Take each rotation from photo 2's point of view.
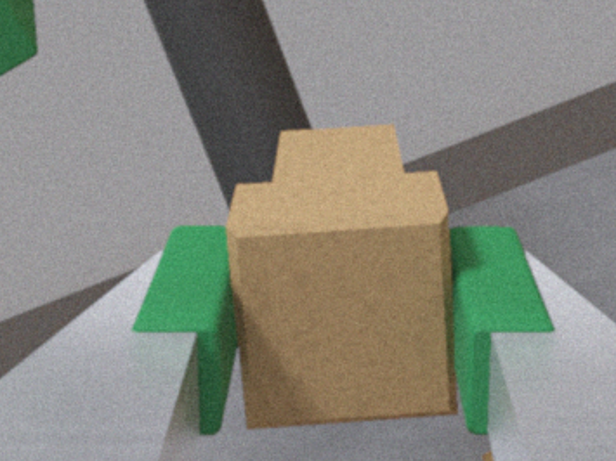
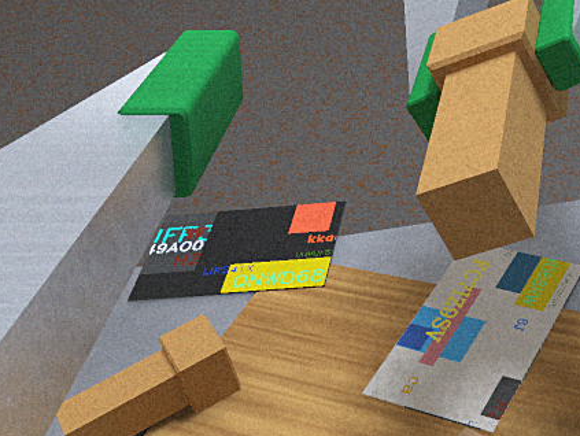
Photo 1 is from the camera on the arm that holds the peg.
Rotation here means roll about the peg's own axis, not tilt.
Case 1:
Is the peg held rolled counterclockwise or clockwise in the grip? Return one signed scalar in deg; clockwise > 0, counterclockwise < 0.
4
